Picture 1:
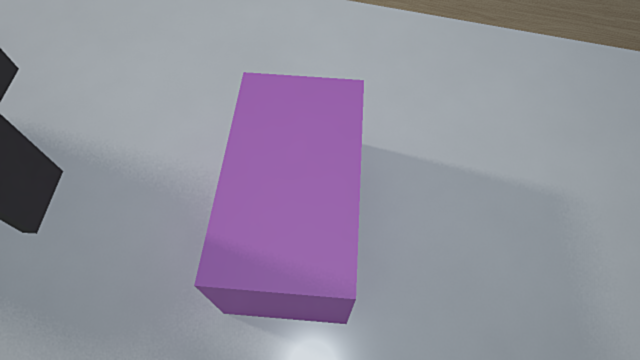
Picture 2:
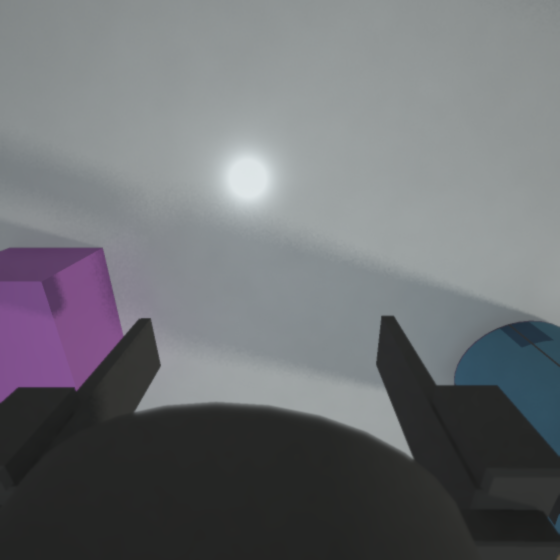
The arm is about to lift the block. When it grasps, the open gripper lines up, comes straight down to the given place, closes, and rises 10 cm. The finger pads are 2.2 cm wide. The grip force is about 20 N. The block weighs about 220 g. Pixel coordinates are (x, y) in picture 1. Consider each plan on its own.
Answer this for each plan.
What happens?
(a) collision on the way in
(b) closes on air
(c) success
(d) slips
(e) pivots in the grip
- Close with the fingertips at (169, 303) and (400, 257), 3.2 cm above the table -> c
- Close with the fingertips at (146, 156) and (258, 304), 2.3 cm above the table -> a
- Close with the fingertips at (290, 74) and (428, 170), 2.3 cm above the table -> d
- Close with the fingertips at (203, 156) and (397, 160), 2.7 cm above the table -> c
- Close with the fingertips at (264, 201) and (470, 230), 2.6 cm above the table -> a
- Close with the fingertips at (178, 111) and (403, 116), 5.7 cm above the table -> b
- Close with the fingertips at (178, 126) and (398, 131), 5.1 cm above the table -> b
